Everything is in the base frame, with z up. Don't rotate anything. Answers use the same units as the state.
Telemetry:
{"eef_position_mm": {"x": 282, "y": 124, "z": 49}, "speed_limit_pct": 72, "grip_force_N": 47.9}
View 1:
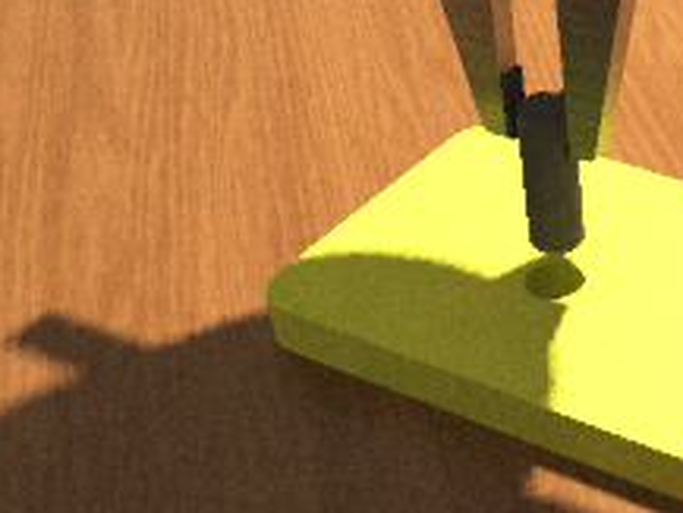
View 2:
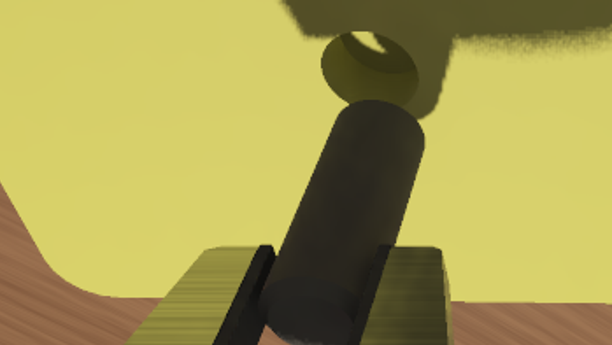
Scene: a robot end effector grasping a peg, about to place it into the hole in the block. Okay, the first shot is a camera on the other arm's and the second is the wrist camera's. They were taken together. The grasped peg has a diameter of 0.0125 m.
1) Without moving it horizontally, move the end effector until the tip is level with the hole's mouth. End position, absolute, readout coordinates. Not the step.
{"x": 282, "y": 124, "z": 43}
